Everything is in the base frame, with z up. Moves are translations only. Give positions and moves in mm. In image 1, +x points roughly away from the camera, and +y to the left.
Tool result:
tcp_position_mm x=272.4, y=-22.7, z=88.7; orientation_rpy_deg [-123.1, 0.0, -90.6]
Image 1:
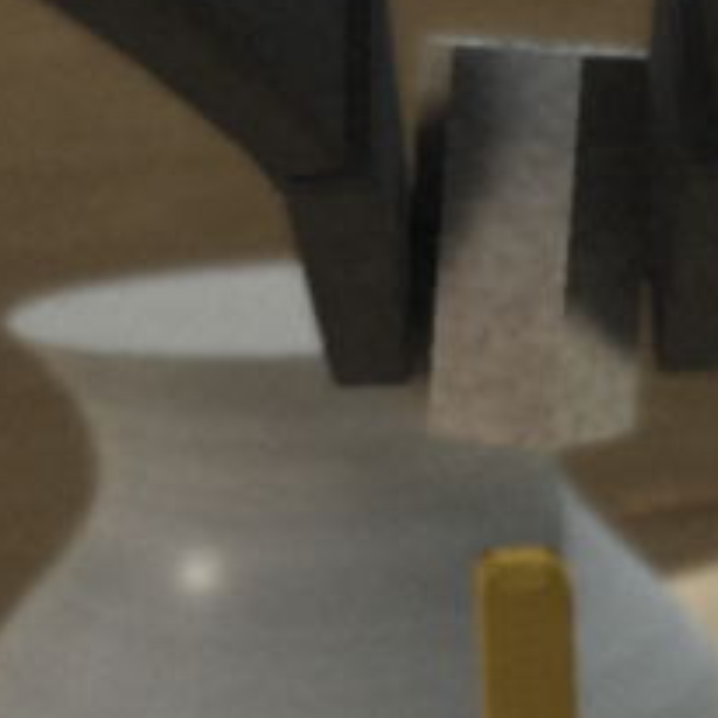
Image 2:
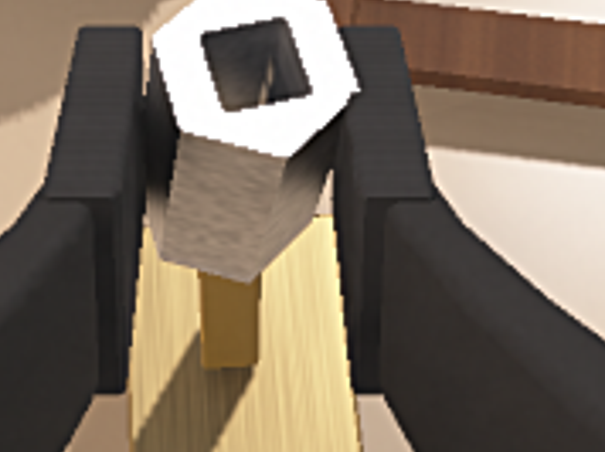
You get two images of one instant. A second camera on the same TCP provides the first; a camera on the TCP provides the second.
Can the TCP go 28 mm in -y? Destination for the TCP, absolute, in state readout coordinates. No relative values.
x=272.4, y=-50.7, z=88.7
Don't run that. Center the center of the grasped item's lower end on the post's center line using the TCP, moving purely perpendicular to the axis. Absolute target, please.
x=282.5, y=-23.1, z=88.7
